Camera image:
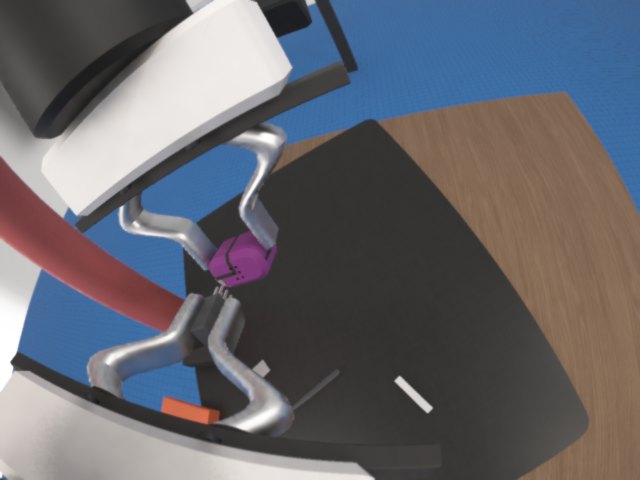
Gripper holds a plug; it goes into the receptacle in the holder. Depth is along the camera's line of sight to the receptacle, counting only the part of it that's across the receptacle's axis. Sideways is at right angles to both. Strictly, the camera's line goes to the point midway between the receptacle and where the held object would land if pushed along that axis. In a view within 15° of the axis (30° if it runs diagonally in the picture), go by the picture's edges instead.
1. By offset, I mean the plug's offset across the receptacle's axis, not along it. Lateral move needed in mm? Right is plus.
1.0 mm
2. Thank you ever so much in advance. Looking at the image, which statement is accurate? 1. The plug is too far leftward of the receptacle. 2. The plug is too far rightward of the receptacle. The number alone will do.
1
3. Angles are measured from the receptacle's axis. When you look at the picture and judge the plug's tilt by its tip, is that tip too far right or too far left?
The tip is too far left.
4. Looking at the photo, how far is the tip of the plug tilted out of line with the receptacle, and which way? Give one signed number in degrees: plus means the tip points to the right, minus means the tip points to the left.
-3°
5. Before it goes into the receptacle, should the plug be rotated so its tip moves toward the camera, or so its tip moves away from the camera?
It should be rotated so its tip moves toward the camera.
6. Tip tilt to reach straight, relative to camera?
4° toward the camera.
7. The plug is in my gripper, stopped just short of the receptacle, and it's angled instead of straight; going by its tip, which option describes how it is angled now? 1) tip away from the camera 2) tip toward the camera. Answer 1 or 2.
1
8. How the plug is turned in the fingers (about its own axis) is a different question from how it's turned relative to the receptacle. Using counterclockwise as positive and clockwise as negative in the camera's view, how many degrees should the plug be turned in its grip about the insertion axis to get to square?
-26°
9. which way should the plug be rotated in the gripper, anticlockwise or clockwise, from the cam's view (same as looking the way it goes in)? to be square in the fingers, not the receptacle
clockwise
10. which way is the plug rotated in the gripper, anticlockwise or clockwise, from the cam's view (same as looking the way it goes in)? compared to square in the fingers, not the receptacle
anticlockwise
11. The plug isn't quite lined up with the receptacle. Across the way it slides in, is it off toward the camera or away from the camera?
away
